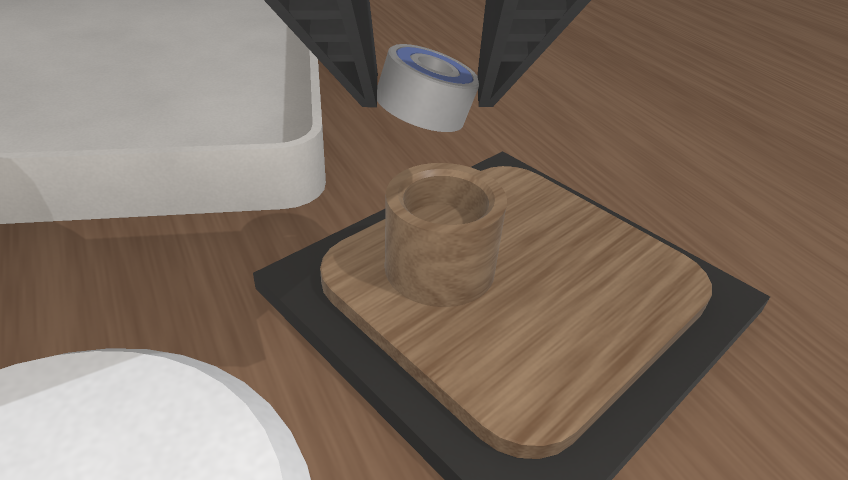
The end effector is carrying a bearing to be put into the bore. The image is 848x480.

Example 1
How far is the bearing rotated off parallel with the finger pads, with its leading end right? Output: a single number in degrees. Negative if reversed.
-19
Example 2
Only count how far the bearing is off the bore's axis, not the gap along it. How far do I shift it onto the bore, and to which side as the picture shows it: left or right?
6.2 mm to the right
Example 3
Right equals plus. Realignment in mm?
6.2 mm
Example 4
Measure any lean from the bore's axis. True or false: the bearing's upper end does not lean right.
false
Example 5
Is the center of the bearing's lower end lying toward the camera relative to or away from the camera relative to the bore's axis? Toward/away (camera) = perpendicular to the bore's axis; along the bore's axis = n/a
Away
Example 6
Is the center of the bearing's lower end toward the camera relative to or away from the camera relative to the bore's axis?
Away
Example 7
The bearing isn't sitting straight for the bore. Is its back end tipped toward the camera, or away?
Away
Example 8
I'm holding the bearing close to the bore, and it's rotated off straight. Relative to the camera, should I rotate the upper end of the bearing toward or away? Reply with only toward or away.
toward
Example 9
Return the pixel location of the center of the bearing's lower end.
(419, 108)
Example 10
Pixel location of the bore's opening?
(446, 195)
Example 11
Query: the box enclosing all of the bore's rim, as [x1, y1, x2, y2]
[403, 171, 489, 221]
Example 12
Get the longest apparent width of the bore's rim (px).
86 px
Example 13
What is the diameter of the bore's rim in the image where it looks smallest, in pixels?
49 px
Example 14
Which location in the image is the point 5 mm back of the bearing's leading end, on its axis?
(429, 82)
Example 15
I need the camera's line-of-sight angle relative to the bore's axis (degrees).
55°
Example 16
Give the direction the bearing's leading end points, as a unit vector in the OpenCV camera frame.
[-0.32, 0.78, 0.53]
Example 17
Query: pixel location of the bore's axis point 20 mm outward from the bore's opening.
(455, 101)
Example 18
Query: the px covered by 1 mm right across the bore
5.1
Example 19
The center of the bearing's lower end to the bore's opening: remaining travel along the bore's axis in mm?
17.6 mm
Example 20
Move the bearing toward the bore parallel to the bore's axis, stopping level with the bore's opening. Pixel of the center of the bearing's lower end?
(415, 189)
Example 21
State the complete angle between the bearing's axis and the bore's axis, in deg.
17°
